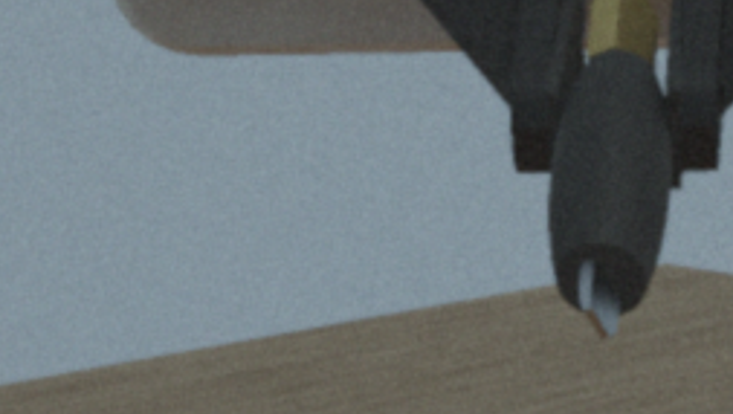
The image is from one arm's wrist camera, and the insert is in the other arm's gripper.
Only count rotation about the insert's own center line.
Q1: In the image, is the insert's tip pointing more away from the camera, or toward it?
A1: toward
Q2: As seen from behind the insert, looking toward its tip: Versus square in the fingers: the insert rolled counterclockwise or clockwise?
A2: clockwise
